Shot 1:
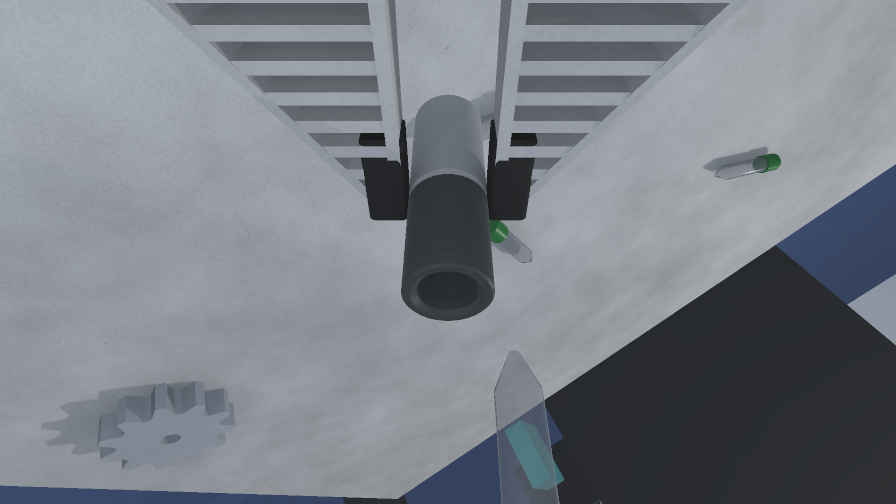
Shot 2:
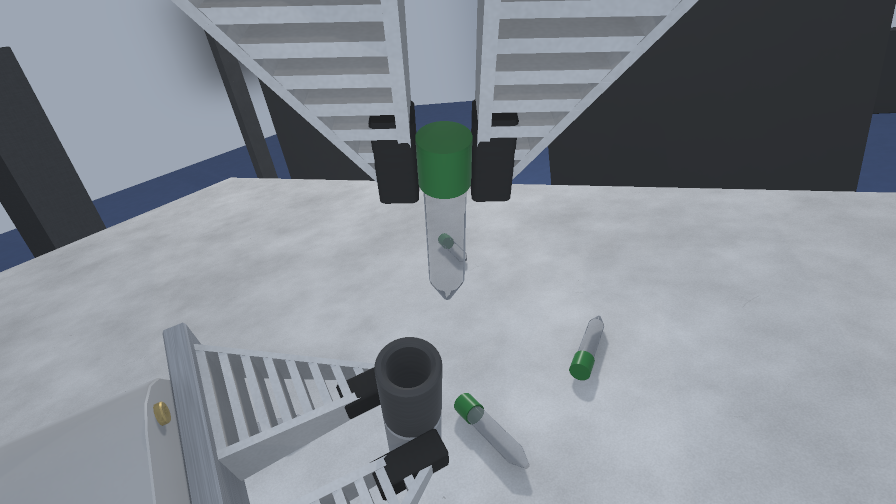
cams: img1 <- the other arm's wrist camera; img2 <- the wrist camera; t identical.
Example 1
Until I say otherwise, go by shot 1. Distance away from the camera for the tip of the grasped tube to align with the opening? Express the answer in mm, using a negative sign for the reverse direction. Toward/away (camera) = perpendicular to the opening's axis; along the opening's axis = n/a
-17.2

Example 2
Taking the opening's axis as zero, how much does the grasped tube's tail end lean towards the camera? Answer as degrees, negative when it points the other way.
+2

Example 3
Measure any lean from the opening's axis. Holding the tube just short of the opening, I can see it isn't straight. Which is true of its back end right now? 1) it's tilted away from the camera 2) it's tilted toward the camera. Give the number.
2
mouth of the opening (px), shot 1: (448, 295)
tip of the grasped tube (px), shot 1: (514, 353)
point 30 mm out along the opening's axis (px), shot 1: (448, 502)
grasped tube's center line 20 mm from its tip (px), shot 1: (526, 466)
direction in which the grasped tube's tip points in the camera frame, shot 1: [0.00, -0.72, 0.69]
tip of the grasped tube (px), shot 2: (447, 296)
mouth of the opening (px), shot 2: (408, 364)
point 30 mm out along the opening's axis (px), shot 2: (400, 275)
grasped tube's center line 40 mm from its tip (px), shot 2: (444, 164)
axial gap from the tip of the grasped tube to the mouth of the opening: 0.9 mm
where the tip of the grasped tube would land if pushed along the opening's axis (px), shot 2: (447, 298)
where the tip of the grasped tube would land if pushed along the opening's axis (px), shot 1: (513, 349)

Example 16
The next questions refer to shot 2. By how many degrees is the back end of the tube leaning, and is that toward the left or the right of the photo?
2°, toward the left.

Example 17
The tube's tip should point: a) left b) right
a
